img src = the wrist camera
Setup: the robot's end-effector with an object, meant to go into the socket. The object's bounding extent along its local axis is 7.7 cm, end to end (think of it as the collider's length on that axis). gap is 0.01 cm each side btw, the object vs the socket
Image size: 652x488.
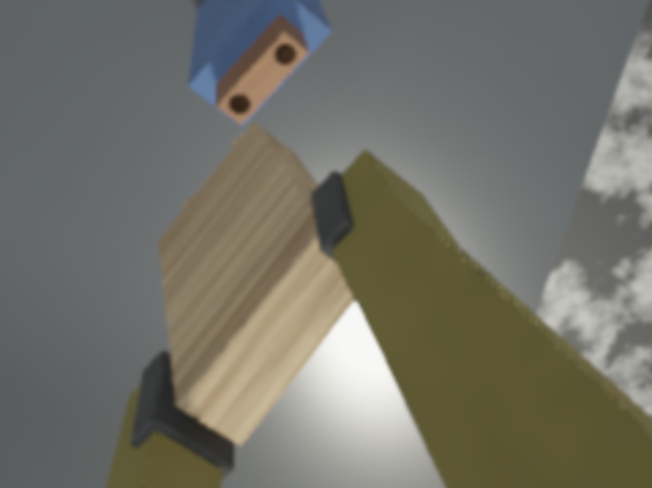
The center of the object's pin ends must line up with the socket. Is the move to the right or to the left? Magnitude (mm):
Right, 12 mm
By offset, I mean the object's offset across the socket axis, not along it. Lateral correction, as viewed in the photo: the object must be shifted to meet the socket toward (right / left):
Right
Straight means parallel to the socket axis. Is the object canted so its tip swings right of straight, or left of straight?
Left
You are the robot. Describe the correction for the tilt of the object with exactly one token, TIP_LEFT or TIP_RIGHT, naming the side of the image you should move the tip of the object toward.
TIP_RIGHT
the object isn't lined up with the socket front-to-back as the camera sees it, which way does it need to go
forward, toward the camera
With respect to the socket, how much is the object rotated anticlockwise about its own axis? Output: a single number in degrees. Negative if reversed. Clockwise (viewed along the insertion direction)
+1
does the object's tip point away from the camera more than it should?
yes
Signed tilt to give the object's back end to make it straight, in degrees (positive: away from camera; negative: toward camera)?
+10°
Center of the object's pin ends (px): [219, 176]
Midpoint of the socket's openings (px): [262, 79]
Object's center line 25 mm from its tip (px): [233, 213]
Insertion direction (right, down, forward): [-0.09, -0.35, 0.93]
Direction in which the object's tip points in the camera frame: [-0.22, -0.18, 0.96]
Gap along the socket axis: 28 mm
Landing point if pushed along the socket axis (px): [219, 126]
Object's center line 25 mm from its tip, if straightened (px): [218, 234]
